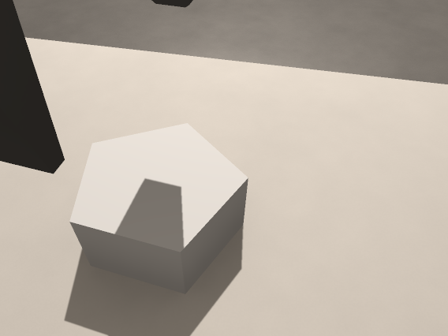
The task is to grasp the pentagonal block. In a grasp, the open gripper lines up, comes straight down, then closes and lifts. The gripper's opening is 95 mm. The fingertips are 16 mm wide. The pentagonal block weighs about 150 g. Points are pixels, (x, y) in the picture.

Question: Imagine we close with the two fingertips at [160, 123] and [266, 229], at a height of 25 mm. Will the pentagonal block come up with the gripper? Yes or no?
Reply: Yes
